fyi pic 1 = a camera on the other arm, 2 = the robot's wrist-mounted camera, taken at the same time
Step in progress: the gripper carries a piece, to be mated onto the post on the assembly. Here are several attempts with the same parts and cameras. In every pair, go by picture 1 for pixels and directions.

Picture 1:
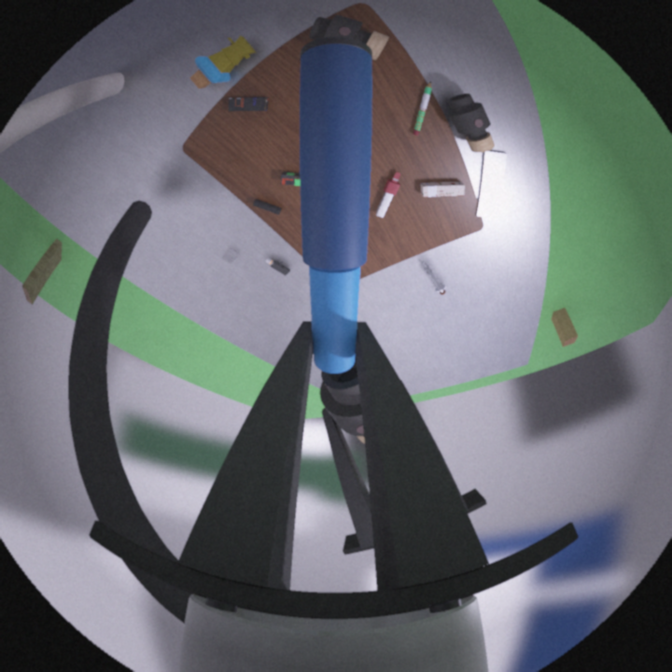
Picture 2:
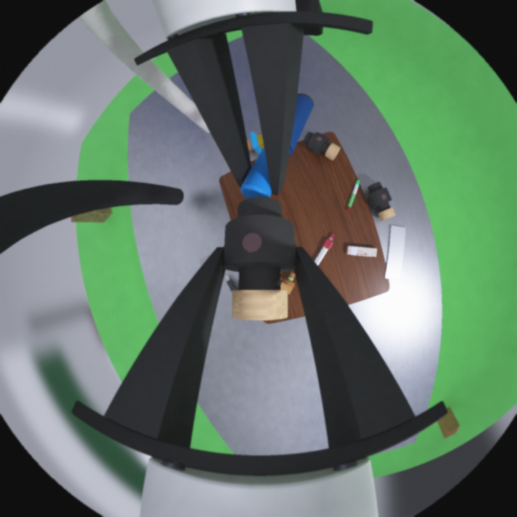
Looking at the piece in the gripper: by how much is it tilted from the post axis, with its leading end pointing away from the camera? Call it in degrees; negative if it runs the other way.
-5.5

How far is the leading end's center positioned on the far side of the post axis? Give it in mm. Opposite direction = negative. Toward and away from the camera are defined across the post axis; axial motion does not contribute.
3.5

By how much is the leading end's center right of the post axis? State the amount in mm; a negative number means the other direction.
7.3

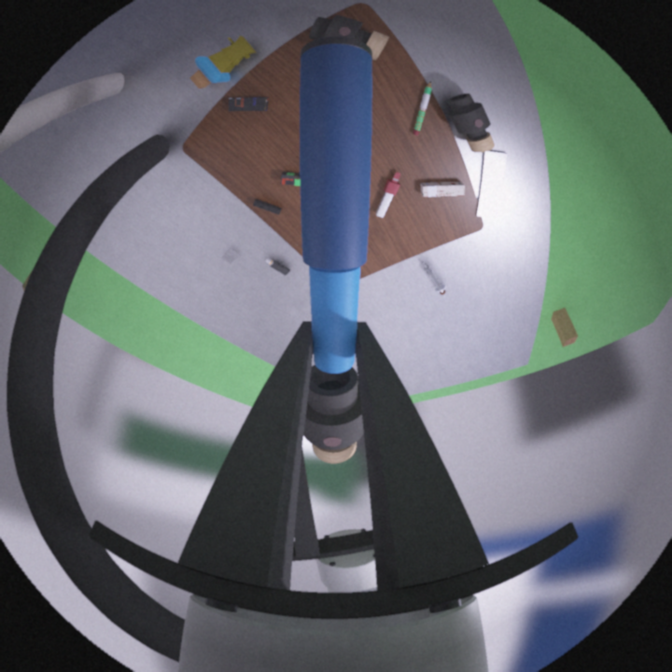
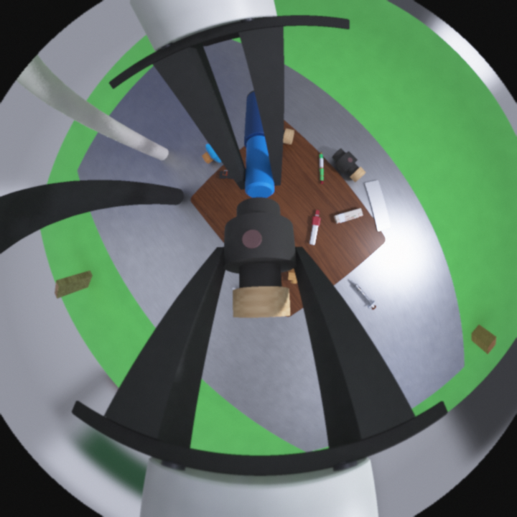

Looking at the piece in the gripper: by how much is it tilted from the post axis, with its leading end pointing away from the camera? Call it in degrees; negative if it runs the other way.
2.3

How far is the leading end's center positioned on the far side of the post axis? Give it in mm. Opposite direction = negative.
2.0

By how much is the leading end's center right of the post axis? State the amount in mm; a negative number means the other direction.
-1.8

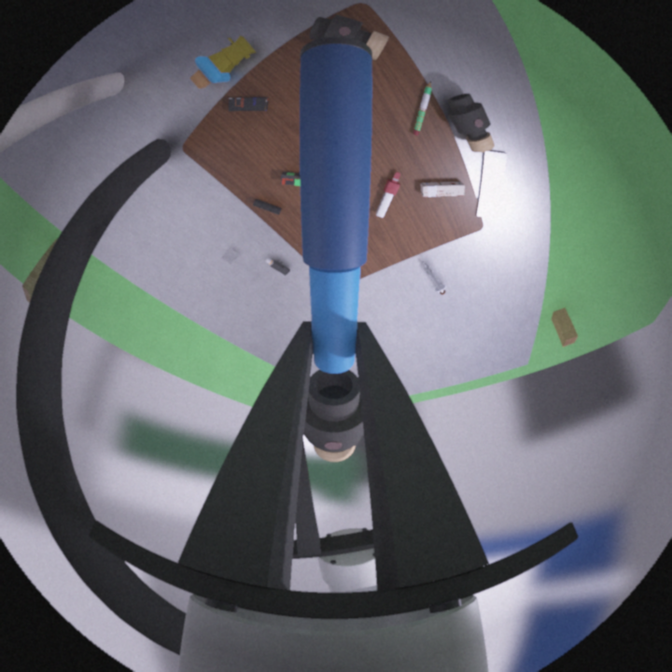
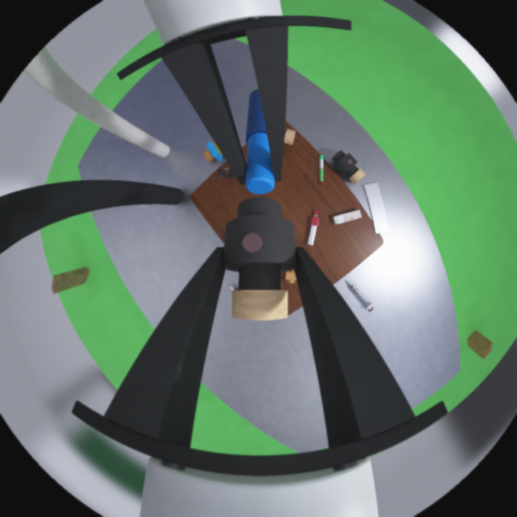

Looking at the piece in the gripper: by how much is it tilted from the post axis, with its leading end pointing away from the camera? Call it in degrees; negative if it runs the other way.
-2.4

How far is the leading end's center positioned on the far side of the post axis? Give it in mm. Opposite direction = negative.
-0.1

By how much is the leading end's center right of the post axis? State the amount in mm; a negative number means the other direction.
-0.1

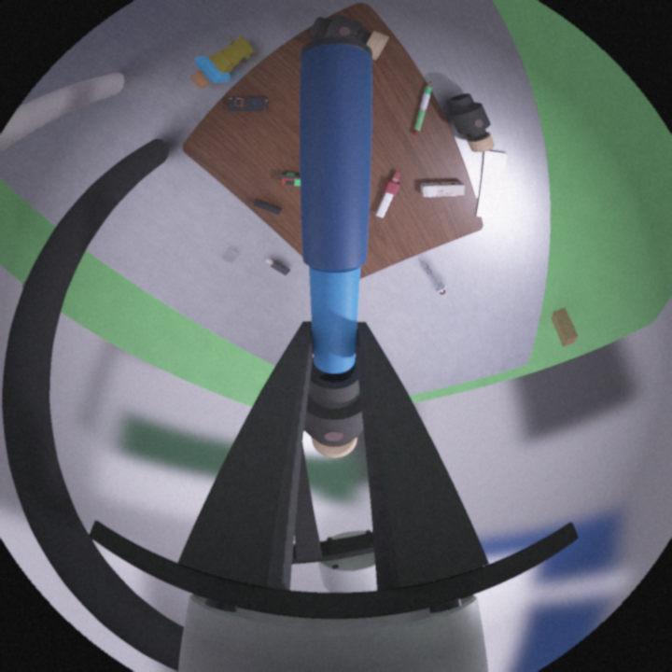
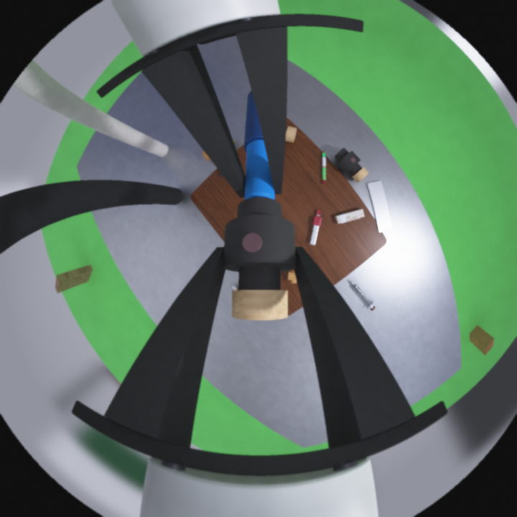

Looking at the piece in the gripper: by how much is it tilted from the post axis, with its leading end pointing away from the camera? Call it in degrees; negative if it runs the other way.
0.0

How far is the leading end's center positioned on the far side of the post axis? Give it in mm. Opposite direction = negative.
0.0

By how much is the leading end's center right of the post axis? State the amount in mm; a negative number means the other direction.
0.0

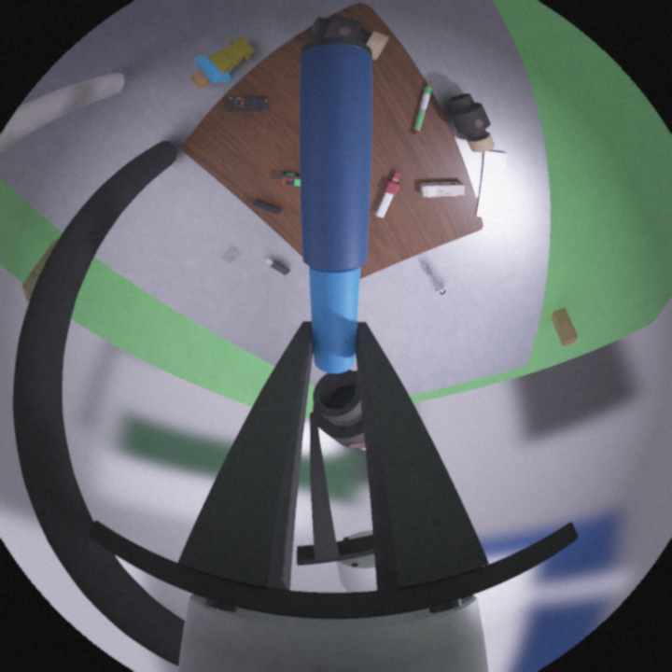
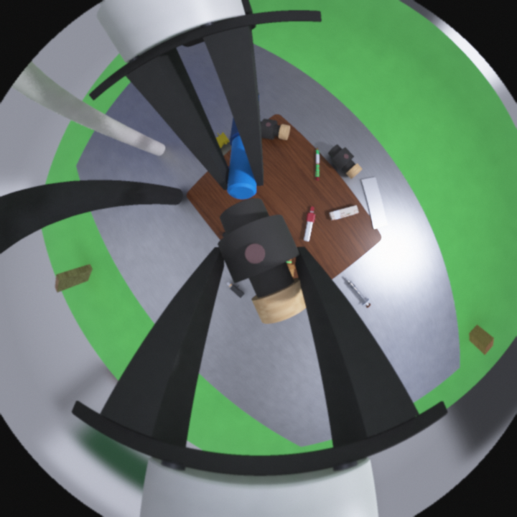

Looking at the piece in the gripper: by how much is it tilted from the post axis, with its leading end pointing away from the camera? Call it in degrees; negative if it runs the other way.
-14.0

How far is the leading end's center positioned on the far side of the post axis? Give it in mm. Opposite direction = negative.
-6.6

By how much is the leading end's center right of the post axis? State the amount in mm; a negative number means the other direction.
2.0

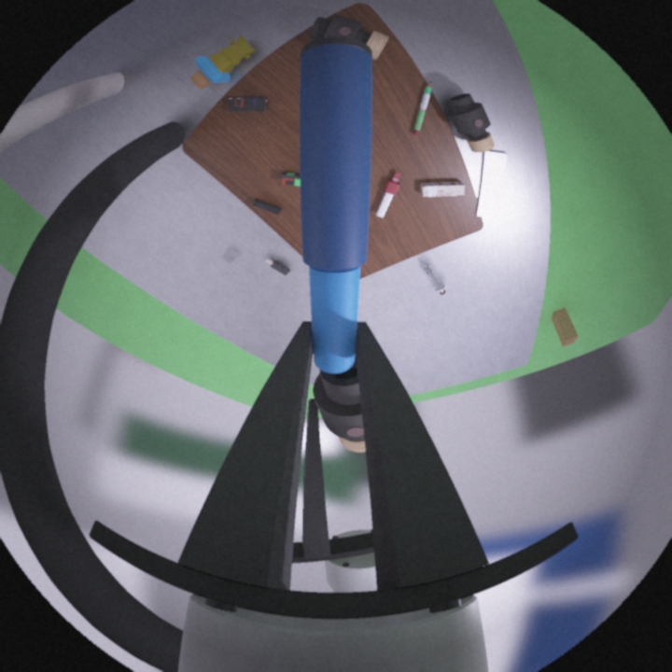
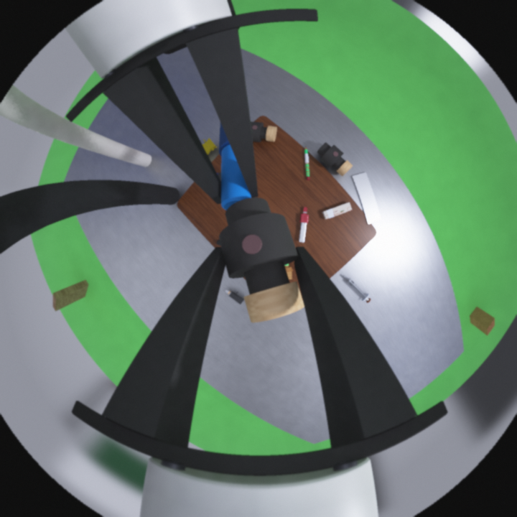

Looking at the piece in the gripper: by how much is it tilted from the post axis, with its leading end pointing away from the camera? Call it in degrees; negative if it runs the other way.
-1.9

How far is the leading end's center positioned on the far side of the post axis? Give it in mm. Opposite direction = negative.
1.5

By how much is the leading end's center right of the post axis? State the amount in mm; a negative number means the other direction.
7.5
